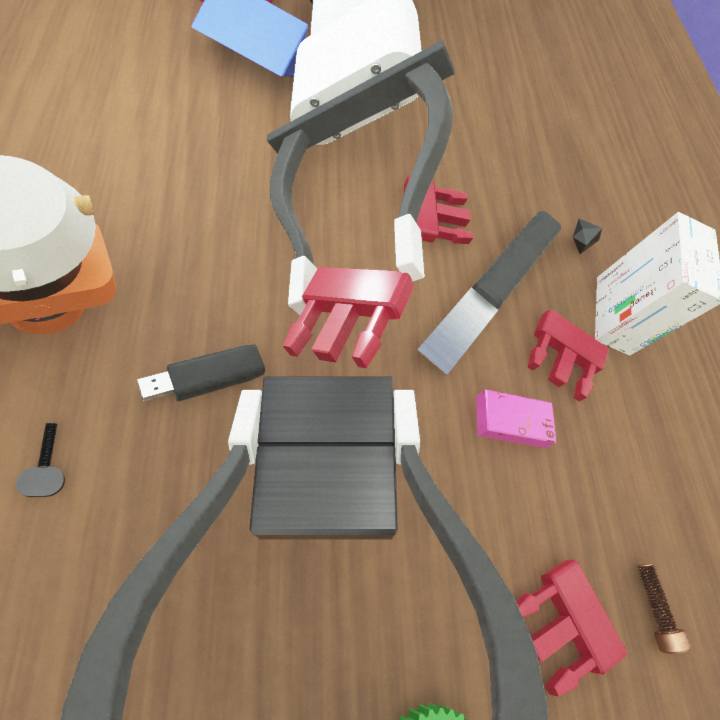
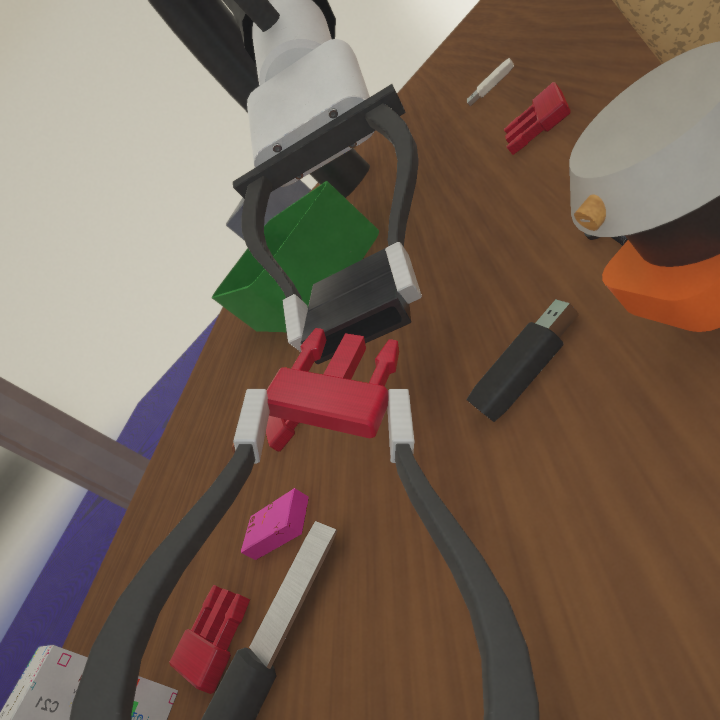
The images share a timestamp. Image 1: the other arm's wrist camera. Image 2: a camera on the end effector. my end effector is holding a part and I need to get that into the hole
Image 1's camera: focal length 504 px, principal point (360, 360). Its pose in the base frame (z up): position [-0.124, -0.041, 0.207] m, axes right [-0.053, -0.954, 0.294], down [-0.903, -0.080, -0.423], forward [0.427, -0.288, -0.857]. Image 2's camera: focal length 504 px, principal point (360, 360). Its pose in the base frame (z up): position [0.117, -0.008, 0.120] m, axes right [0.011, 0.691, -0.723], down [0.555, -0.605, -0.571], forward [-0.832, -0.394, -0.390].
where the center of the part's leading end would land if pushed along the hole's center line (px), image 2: (357, 326)
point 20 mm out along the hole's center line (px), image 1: (330, 334)
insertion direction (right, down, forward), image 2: [0.02, -0.59, 0.81]
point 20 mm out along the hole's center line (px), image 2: (353, 363)
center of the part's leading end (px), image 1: (323, 356)
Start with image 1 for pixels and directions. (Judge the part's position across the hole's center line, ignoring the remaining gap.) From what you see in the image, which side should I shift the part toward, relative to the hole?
The right
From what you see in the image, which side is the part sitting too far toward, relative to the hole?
The left
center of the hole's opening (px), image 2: (354, 333)
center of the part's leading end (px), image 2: (356, 340)
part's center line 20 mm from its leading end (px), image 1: (345, 313)
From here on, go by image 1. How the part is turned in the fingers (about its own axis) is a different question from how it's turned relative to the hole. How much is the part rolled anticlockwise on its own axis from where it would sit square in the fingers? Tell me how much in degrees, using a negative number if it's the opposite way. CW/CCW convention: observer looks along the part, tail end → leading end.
9
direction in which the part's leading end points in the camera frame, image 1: [-0.39, 0.81, -0.43]
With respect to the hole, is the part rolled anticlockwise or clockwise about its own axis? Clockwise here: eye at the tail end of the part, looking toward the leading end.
clockwise
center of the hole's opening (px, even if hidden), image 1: (329, 383)
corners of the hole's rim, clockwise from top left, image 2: (308, 344), (394, 304), (403, 320), (318, 359)
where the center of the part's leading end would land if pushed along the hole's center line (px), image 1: (322, 381)
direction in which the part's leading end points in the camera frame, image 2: [0.35, -0.71, 0.61]
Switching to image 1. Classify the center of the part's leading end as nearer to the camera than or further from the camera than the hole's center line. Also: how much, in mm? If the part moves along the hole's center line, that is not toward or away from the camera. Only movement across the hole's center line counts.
nearer, 2 mm
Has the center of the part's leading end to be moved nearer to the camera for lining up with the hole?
no
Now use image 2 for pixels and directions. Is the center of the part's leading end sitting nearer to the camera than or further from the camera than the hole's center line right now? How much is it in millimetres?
nearer, 3 mm
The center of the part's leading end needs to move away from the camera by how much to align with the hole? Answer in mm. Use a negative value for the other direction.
3
